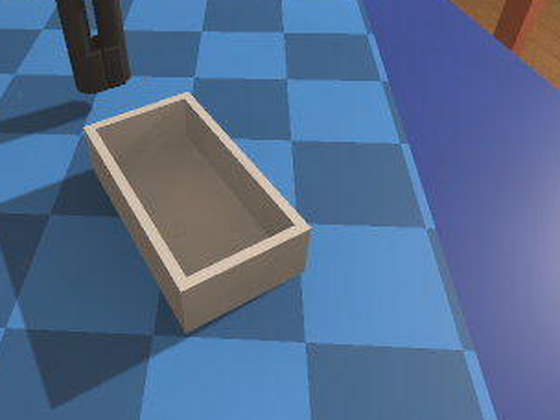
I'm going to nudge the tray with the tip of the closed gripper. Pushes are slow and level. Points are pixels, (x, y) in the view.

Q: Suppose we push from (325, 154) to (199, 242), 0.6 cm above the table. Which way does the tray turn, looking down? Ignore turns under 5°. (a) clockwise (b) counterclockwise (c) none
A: a
